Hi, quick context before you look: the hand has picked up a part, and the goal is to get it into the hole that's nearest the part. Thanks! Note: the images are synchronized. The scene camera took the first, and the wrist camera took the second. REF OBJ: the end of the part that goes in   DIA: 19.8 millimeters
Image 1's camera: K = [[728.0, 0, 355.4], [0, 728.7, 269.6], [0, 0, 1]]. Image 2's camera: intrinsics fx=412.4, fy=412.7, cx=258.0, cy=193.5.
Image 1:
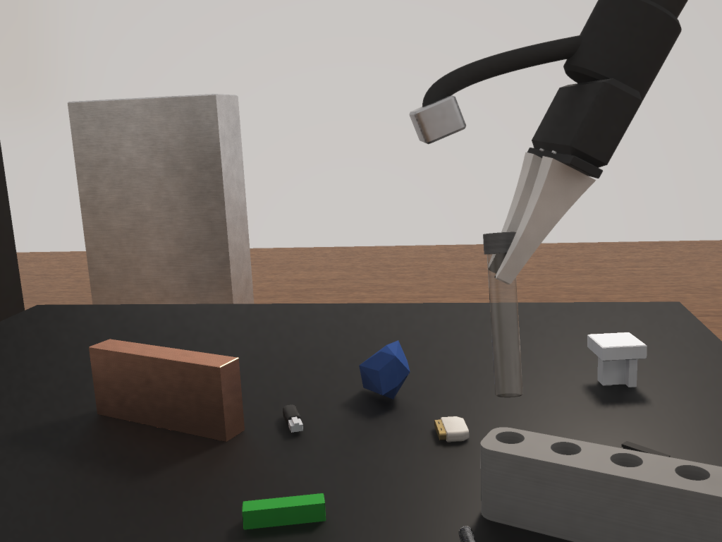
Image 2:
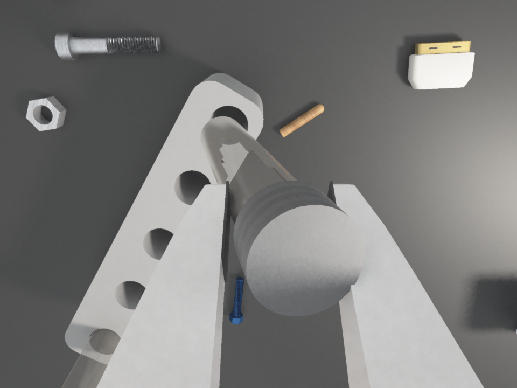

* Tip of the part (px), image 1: (509, 395)
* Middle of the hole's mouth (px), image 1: (510, 437)
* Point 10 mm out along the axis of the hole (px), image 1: (509, 424)
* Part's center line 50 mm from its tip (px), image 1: (505, 326)
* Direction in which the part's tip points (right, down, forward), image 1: [0.06, 1.00, -0.01]
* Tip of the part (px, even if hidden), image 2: (222, 138)
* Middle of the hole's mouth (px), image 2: (228, 125)
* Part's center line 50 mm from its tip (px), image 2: (242, 167)
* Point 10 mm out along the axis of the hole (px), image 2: (227, 129)
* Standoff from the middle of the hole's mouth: 3.3 cm
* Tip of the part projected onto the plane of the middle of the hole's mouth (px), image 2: (227, 124)
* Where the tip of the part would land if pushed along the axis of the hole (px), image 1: (509, 438)
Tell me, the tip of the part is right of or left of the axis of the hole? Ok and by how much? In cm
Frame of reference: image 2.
Left, 0.1 cm
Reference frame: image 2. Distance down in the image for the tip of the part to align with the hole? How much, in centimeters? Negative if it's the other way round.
0.1
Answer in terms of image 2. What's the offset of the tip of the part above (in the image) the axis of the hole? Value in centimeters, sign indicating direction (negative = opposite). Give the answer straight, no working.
0.1
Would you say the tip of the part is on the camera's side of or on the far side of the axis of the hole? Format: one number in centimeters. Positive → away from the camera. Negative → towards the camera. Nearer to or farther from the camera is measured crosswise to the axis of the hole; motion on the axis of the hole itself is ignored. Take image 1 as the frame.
-0.1
